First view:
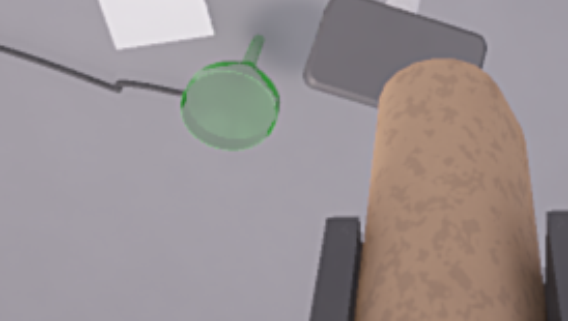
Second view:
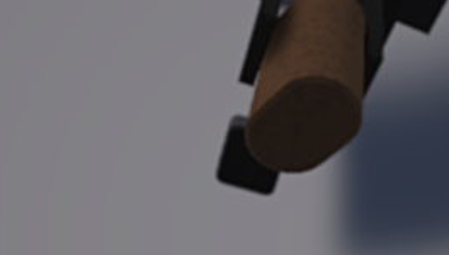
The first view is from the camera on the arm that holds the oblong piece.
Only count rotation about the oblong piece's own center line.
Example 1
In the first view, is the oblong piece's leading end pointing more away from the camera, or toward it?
Away
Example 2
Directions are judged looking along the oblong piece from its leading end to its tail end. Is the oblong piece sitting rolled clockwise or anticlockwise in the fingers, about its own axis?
Clockwise
